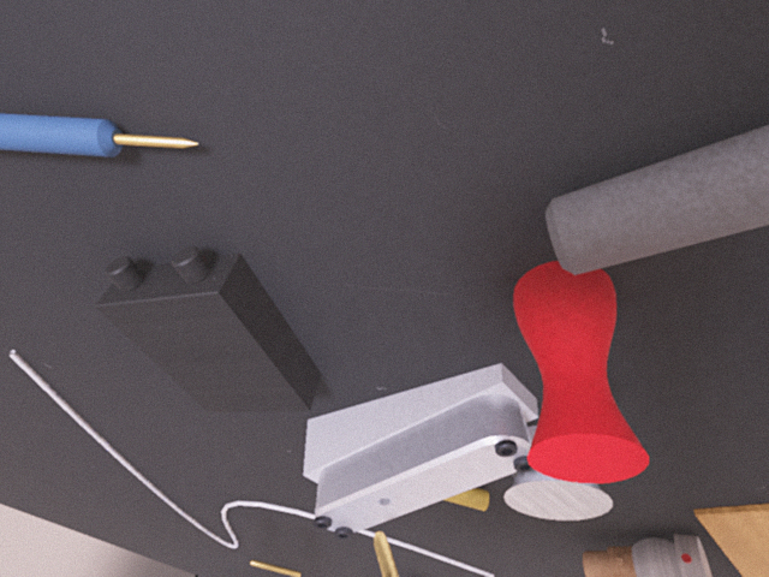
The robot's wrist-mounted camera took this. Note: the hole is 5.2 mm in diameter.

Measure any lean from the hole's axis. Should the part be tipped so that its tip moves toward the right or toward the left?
Its tip should move toward the right.
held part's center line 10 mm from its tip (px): (386, 562)
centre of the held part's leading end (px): (378, 535)
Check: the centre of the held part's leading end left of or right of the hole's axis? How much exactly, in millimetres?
2.1 mm left
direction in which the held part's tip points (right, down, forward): [-0.27, -0.41, 0.87]
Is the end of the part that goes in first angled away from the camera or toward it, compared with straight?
away
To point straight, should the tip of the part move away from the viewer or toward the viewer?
toward
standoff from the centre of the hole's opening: 10.3 mm
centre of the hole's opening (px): (384, 501)
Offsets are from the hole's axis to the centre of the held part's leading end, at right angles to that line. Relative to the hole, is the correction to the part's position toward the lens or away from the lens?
Toward the lens
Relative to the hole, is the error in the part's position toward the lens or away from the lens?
Away from the lens
